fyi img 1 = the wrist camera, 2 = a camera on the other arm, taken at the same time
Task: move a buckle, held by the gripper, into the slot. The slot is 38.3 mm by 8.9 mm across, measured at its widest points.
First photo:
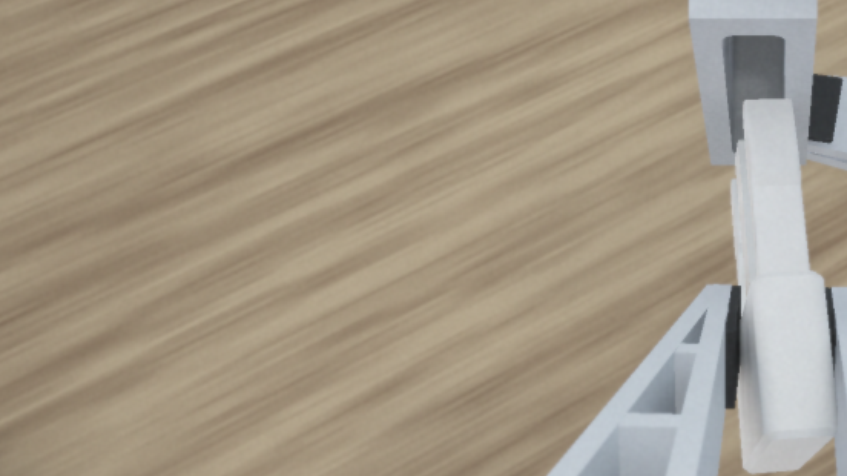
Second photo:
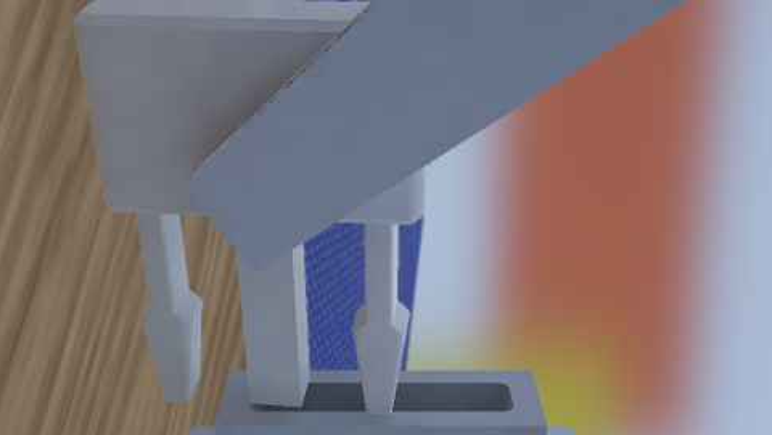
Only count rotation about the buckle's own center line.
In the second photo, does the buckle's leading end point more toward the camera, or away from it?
away

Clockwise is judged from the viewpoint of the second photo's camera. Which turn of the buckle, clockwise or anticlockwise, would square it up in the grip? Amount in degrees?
anticlockwise, 6°

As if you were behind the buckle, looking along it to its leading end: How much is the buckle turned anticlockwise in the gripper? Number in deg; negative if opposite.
-6

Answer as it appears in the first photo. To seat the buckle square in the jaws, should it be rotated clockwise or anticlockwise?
anticlockwise
